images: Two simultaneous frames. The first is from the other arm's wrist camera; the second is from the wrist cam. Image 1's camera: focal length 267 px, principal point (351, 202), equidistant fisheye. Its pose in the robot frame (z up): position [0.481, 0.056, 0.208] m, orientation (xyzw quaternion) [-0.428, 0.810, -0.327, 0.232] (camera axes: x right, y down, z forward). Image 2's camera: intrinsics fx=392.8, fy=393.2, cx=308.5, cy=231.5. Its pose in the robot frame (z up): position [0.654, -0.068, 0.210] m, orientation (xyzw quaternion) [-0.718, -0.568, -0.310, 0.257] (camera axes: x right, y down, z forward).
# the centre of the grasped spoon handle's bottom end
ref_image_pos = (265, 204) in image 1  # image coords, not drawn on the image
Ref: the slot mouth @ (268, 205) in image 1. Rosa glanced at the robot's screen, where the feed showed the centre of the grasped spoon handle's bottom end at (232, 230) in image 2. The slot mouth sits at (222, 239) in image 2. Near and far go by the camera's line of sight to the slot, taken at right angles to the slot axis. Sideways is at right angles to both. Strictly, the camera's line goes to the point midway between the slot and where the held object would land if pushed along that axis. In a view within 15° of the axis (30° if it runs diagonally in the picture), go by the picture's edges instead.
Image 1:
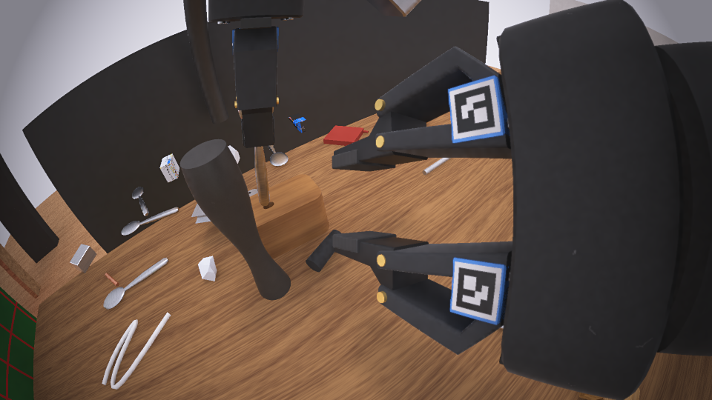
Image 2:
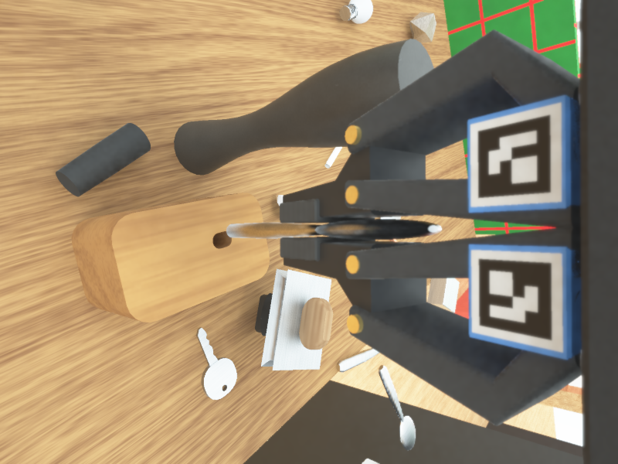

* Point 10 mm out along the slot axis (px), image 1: (265, 197)
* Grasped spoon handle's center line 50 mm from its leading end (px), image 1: (259, 156)
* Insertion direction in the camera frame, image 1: [0.10, 0.73, 0.68]
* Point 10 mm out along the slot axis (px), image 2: (234, 239)
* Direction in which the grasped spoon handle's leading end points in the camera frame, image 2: [-0.58, 0.00, 0.81]
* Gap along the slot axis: 5.7 mm
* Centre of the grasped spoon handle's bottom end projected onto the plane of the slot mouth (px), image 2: (225, 231)
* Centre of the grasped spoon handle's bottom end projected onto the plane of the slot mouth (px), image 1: (266, 209)
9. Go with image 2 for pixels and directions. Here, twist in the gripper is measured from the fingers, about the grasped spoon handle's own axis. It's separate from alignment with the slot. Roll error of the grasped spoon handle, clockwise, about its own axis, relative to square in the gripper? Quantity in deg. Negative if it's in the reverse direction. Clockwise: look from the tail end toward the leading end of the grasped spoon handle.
0
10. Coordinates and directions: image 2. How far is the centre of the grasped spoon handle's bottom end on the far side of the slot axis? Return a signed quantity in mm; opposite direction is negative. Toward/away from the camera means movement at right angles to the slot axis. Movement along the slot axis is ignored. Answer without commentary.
2.1
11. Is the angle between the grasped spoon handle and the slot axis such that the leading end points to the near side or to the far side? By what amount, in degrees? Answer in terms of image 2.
Far side, 12°
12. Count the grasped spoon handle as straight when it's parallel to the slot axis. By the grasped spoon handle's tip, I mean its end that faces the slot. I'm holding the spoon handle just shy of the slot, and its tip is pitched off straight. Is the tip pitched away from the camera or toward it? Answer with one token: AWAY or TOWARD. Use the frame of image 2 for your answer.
AWAY
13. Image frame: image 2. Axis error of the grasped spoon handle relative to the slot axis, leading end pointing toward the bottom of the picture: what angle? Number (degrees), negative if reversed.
-1
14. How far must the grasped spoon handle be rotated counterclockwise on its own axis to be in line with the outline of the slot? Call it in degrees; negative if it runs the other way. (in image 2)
12
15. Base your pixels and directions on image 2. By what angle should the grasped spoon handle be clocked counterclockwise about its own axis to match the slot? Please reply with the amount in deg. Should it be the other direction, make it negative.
12
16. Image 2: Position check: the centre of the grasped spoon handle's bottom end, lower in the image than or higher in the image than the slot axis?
Higher
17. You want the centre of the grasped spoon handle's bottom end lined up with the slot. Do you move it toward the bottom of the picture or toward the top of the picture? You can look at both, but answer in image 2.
Down
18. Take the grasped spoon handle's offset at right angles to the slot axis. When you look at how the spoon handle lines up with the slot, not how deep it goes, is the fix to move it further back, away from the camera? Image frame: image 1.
Yes
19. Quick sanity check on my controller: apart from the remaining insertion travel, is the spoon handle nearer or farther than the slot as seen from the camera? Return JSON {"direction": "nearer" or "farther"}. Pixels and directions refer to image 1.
{"direction": "nearer"}
